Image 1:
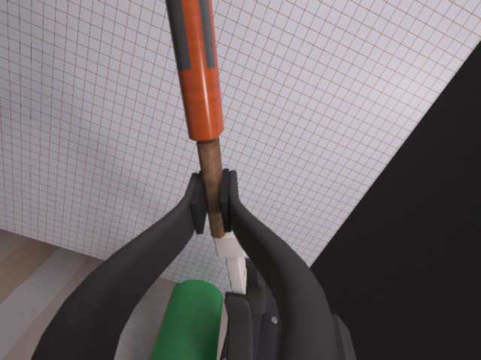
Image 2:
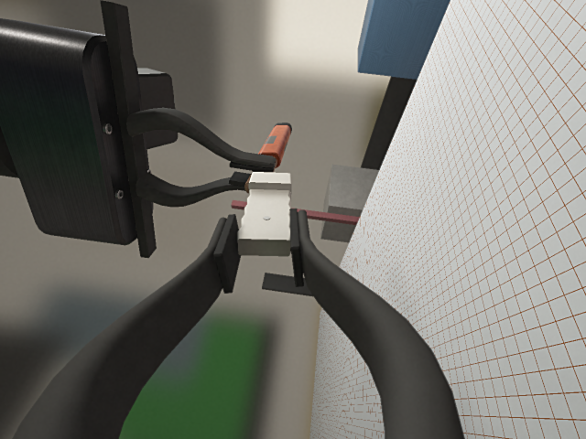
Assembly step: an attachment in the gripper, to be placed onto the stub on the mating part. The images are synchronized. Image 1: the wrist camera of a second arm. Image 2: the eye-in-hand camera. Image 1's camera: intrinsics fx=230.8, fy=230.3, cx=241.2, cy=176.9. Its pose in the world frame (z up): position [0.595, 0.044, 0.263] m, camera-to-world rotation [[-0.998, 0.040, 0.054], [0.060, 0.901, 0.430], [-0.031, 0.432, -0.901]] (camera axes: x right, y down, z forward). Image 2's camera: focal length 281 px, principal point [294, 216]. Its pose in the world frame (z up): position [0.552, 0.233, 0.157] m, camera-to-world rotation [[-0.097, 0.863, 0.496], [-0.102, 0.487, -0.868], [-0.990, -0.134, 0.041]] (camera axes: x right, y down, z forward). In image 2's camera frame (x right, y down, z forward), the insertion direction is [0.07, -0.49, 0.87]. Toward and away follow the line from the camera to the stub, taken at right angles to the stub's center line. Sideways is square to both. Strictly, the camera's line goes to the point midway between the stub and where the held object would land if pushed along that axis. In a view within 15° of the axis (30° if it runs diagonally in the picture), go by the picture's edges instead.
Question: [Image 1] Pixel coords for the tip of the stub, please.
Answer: [220, 231]

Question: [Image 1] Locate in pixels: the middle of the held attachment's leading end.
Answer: [229, 222]

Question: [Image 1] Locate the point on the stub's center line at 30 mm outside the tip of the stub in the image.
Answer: [226, 278]

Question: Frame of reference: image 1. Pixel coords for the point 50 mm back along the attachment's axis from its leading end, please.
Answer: [240, 284]

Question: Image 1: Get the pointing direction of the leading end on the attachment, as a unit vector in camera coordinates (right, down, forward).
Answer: [-0.09, -0.84, -0.54]

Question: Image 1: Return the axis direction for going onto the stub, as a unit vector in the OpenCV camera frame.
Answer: [-0.06, -0.89, -0.46]

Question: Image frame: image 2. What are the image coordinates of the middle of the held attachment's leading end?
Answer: [271, 185]

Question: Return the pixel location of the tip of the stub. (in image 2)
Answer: [255, 189]

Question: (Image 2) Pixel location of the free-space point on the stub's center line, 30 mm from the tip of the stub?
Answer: [241, 220]

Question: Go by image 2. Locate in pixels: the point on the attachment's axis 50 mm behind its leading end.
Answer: [264, 243]

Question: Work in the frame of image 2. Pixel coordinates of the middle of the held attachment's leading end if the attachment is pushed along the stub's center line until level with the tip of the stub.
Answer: [271, 184]

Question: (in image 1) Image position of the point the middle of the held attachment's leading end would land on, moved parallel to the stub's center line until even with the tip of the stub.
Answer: [229, 220]

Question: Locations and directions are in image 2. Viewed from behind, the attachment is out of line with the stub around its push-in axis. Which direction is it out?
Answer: Clockwise

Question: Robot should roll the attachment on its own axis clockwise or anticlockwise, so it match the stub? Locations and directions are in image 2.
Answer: anticlockwise

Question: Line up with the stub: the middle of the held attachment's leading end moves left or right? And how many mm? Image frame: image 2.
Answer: Left, 6.6 mm

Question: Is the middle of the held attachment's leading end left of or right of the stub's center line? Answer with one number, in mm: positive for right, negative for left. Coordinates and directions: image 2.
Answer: 6.6

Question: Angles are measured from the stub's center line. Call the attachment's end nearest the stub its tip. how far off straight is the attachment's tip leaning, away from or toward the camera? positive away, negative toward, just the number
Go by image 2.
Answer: +3°

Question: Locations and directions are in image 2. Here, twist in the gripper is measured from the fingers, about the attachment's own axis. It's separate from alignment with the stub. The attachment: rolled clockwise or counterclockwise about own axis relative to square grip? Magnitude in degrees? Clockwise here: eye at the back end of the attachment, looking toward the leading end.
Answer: Clockwise, 8°

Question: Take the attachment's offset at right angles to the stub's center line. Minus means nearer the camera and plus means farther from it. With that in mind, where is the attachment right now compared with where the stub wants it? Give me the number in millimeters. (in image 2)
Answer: -5.7 mm

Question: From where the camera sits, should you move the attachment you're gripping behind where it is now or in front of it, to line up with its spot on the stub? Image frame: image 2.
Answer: Behind

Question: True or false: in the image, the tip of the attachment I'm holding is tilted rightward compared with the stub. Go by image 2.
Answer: False

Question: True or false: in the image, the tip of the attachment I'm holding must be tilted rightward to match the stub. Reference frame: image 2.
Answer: True
